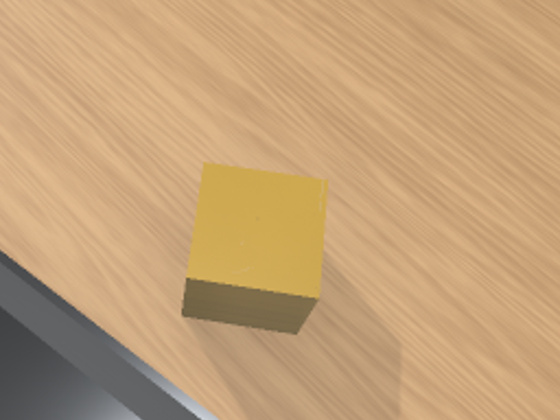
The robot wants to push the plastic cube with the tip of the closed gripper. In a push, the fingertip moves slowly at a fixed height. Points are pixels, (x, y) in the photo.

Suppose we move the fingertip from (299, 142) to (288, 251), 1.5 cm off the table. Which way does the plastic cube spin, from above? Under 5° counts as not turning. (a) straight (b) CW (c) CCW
b

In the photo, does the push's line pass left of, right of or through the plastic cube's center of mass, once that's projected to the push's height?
Right of it
